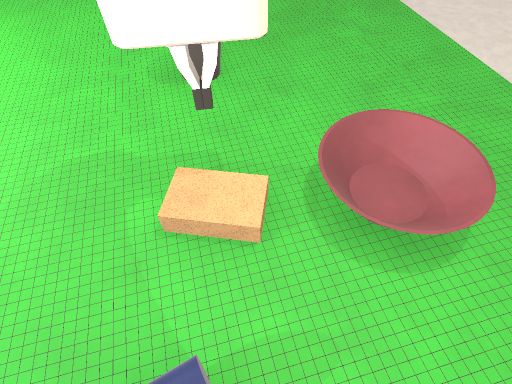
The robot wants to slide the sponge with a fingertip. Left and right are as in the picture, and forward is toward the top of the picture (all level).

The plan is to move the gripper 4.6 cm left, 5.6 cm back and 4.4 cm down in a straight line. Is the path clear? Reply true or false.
true
